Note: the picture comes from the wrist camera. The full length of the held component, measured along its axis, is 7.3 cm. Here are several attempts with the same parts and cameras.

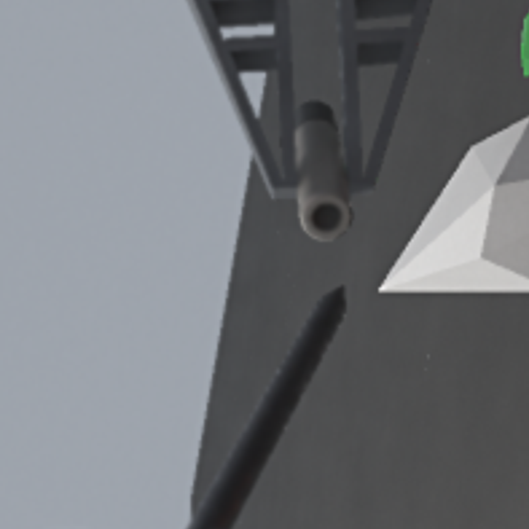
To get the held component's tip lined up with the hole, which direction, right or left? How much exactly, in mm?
0.8 mm left
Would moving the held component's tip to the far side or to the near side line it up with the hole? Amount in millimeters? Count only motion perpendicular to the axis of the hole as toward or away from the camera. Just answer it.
2.8 mm to the near side
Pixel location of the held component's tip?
[342, 287]
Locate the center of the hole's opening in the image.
[326, 217]
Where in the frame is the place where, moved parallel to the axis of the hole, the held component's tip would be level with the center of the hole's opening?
[335, 237]
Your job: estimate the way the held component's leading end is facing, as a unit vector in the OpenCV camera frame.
[0.31, -0.54, 0.78]

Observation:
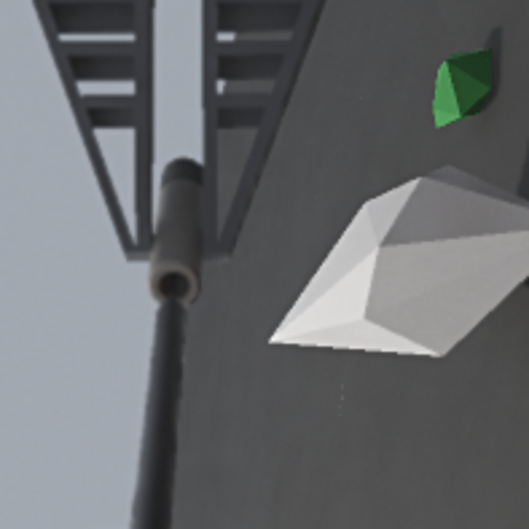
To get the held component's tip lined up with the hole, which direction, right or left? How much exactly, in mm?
0.0 mm
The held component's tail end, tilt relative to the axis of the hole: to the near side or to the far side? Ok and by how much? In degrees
0 deg
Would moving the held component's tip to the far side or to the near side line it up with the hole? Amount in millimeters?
0.0 mm
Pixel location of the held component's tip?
[173, 294]
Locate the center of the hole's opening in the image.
[174, 286]
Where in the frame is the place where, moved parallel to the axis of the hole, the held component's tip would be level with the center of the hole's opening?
[174, 286]
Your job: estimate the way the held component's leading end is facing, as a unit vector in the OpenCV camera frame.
[0.00, -0.53, 0.84]
